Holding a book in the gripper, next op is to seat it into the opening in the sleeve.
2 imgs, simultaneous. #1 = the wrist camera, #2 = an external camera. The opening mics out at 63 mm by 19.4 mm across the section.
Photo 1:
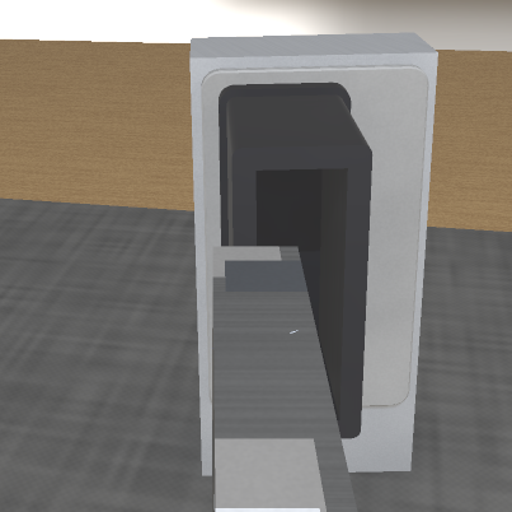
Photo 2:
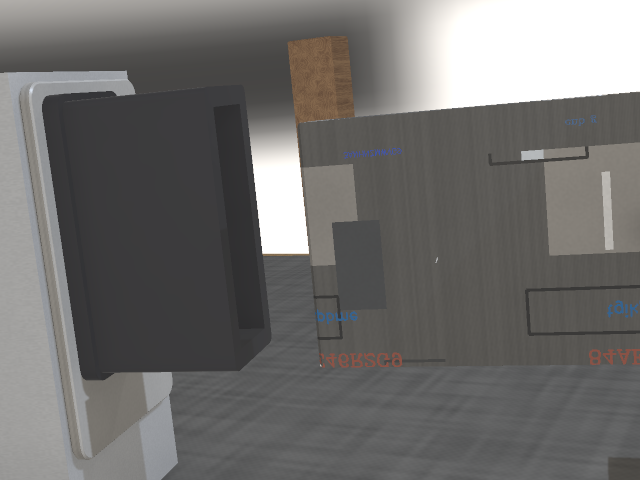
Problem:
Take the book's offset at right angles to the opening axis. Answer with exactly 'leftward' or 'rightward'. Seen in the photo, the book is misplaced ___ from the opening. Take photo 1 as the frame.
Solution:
leftward
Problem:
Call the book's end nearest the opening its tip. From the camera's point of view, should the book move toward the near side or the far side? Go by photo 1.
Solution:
Toward the near side.
